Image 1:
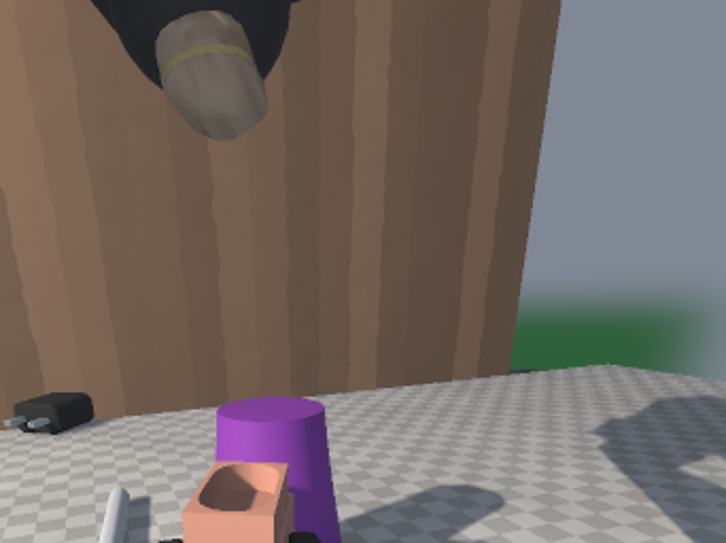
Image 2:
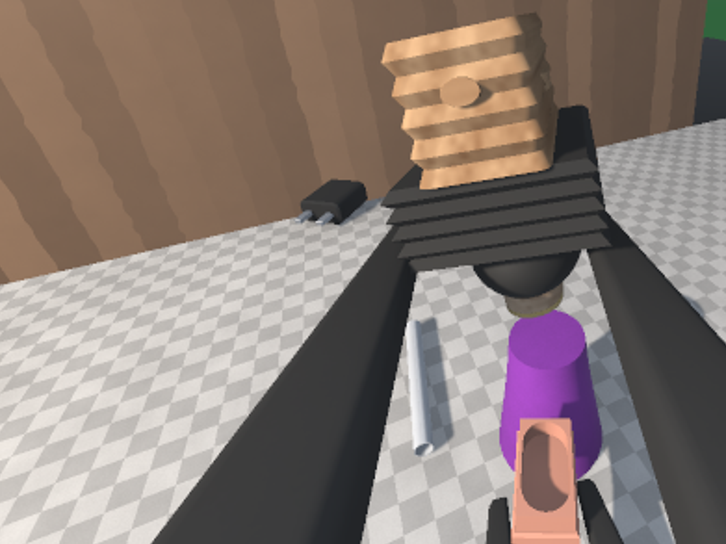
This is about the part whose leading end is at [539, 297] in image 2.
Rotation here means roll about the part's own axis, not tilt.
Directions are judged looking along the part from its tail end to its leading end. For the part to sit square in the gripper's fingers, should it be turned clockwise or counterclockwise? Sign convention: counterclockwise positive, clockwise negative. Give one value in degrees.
+9

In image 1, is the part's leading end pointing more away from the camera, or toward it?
Toward
